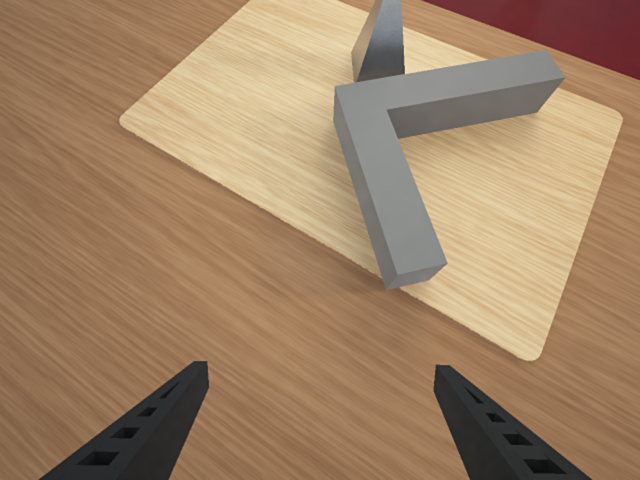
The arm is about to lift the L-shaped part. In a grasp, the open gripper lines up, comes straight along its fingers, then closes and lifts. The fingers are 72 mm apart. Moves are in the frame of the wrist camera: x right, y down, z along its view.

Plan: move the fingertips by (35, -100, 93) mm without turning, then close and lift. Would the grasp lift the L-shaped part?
No

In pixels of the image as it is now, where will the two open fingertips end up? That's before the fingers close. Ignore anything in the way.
(318, 144) and (438, 145)

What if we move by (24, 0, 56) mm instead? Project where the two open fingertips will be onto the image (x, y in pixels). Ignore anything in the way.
(296, 327) and (443, 329)

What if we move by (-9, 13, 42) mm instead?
(220, 364) and (381, 367)

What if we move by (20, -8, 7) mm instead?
(273, 343) and (485, 346)

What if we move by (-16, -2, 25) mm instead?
(189, 344) and (372, 347)

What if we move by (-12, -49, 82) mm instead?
(236, 228) and (363, 230)

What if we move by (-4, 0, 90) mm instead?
(252, 312) and (374, 313)
